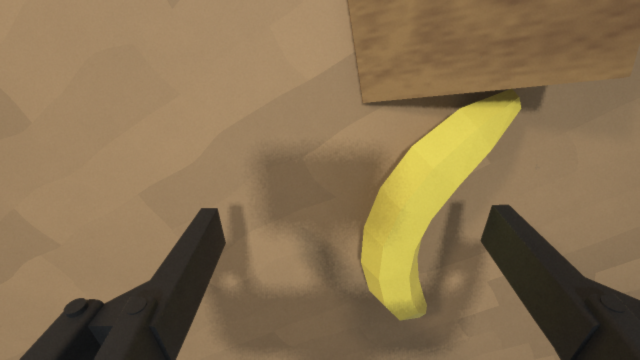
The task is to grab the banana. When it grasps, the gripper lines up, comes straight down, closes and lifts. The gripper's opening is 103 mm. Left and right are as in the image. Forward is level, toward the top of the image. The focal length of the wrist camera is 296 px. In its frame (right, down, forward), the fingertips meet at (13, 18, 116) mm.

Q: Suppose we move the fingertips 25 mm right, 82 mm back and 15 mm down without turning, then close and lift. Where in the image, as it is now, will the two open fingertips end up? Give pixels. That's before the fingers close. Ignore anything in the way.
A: (295, 322) and (476, 321)

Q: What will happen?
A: It slips out of the fingers as they lift.

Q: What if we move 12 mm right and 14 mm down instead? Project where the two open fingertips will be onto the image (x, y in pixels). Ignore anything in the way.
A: (259, 205) and (498, 203)

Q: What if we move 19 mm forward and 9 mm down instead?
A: (220, 174) and (488, 170)
